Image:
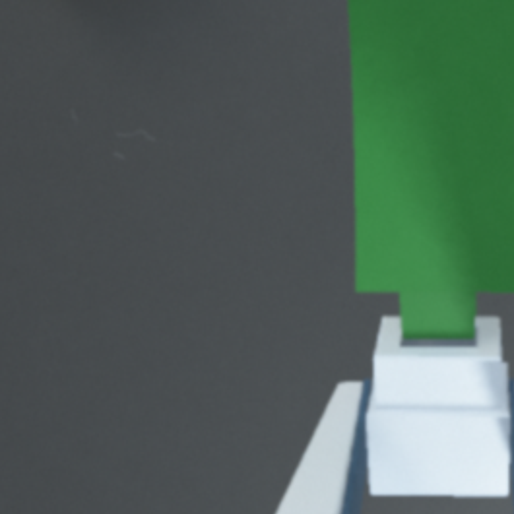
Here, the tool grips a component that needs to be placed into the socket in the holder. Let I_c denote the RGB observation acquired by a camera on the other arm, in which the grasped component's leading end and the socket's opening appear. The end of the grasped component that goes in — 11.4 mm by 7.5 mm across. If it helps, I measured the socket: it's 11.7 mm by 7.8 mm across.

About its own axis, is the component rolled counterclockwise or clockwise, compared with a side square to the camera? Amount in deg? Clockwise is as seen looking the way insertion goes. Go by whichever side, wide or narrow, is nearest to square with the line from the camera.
clockwise, 2°

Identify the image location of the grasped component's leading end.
[439, 329]

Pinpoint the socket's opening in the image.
[439, 335]

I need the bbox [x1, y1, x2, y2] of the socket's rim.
[400, 325, 476, 347]

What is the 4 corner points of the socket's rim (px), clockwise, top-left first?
[404, 325], [476, 325], [476, 347], [400, 346]

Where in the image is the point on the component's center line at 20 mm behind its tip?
[437, 204]

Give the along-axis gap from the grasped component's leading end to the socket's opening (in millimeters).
1.1 mm

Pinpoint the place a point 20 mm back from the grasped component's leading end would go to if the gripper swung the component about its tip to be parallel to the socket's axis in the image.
[437, 204]

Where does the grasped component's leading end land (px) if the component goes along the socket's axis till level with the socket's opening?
[439, 335]
